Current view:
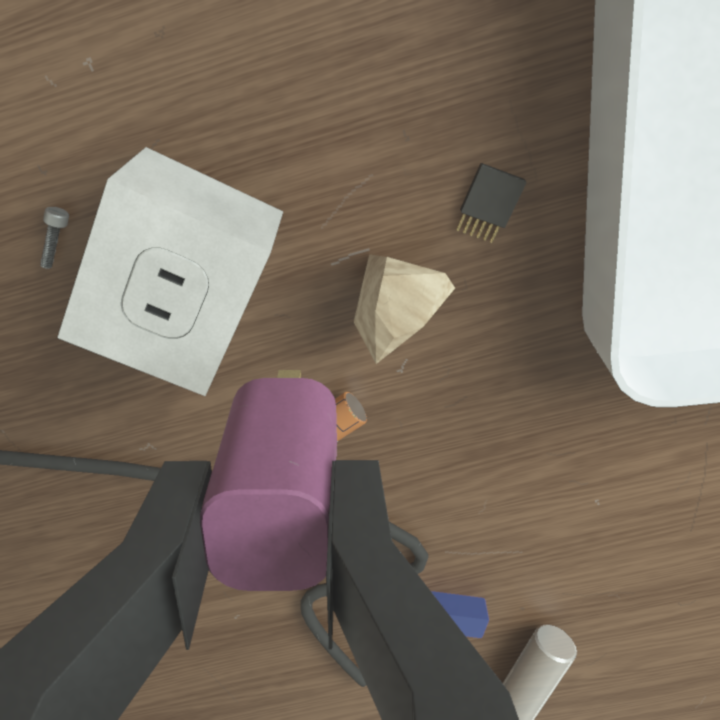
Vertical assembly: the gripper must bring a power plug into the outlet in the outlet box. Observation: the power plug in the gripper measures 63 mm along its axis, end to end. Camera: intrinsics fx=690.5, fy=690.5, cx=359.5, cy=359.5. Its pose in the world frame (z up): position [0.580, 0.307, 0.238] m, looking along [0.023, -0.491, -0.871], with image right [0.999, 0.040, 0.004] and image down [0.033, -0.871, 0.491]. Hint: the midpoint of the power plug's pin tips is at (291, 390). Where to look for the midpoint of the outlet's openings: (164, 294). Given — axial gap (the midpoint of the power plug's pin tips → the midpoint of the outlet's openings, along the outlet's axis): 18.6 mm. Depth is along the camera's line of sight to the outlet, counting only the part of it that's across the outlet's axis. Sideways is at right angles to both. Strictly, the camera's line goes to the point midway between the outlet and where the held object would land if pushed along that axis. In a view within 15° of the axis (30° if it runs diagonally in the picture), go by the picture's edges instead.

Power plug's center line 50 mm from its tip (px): (272, 504)
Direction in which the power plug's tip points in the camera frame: [0.00, -0.49, 0.87]
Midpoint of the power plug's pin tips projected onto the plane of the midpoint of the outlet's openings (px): (296, 359)
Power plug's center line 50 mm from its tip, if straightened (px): (273, 504)
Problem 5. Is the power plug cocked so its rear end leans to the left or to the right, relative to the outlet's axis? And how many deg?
0°
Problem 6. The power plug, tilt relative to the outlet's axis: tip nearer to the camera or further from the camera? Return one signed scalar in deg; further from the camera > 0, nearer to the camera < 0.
0
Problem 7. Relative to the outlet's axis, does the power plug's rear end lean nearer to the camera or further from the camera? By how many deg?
0°
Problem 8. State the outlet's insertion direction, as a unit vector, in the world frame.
[0.00, 0.00, -1.00]
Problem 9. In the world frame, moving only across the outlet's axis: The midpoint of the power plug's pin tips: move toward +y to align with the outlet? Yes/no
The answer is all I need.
Yes
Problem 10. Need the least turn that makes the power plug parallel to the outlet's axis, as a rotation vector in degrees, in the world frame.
[0, 0, 0]
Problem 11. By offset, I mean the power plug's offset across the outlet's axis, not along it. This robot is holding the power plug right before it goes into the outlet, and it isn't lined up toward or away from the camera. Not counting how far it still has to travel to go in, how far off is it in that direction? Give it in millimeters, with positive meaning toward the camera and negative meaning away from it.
-6.1 mm
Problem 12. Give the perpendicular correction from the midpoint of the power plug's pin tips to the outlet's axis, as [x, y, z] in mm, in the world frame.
[-39.4, 20.7, 0.0]
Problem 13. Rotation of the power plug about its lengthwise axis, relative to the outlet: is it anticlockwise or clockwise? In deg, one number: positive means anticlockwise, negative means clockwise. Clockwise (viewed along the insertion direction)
+27
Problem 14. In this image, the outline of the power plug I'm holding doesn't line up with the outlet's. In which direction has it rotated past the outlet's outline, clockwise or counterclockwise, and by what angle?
Counterclockwise, 27°.
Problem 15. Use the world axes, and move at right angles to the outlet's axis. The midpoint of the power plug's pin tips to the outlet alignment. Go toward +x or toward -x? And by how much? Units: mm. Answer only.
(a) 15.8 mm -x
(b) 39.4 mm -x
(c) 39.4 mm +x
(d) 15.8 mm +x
b
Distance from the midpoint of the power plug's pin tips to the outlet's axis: 44.5 mm
